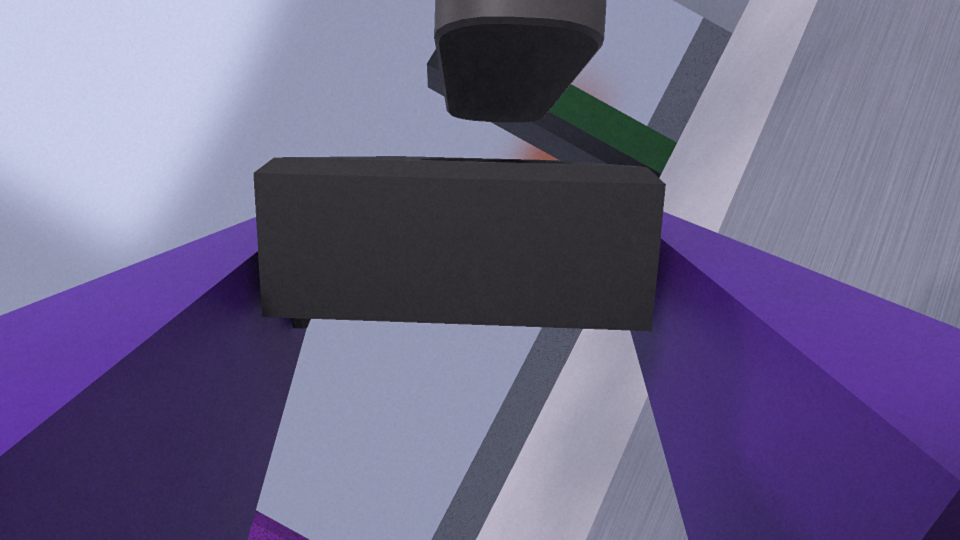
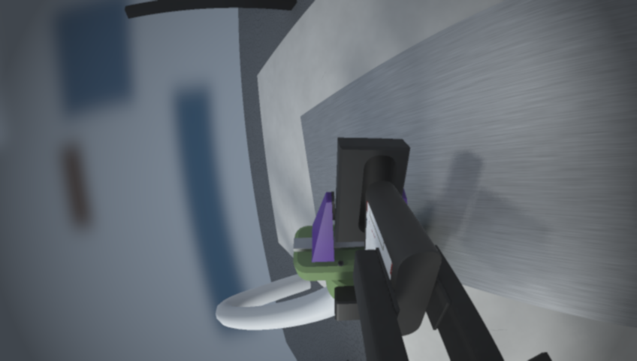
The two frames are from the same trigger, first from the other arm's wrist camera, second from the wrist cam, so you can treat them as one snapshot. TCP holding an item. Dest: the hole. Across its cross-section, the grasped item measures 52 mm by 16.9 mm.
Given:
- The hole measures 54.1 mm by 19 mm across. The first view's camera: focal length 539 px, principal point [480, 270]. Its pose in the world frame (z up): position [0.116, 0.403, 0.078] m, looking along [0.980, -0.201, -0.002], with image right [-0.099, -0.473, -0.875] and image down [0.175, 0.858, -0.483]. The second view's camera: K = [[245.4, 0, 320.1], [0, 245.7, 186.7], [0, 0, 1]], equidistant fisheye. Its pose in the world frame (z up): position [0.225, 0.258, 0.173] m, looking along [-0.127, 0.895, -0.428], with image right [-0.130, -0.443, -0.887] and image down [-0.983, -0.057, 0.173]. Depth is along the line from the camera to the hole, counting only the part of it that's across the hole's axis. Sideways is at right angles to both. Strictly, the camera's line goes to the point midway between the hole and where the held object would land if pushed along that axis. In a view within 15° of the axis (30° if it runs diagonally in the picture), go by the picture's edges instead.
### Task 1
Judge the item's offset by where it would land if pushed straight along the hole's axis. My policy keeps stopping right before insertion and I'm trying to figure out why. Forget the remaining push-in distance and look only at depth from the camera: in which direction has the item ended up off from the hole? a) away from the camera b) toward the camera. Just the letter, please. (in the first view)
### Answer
b
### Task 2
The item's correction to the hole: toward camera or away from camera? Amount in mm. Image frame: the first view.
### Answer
Away from camera, 10.6 mm.
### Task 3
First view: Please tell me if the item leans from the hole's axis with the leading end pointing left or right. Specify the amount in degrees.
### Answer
1 deg left
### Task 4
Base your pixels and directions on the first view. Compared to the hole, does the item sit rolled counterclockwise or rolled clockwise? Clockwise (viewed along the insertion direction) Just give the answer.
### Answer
counterclockwise
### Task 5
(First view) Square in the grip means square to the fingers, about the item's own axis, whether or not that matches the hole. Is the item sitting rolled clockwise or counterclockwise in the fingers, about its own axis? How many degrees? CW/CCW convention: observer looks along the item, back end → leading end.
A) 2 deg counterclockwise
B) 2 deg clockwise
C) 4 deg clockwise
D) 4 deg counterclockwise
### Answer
D
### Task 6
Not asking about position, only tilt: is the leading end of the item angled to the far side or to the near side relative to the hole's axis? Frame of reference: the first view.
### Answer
near side
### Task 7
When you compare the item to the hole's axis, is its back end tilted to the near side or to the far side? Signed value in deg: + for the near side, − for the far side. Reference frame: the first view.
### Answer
-6
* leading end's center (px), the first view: [504, 90]
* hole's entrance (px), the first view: [496, 159]
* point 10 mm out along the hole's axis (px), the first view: [498, 93]
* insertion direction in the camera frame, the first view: [-0.03, 0.98, 0.21]
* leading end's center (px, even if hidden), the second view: [379, 222]
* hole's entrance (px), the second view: [376, 198]
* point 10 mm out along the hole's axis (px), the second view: [380, 207]
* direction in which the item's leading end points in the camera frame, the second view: [-0.02, -0.40, 0.92]
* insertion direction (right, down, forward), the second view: [-0.01, -0.50, 0.87]
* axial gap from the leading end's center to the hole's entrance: 9.4 mm
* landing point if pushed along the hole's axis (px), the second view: [376, 212]
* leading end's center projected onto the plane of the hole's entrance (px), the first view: [501, 160]
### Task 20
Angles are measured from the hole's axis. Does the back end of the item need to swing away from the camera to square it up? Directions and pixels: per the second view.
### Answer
Yes
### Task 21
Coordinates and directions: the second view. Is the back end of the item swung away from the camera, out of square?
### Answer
No
